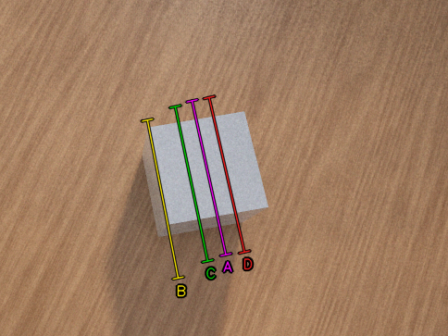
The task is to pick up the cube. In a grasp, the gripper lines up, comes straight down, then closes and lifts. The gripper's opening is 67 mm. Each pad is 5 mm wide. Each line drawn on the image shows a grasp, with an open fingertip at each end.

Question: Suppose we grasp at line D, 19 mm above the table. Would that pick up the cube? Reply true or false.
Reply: true
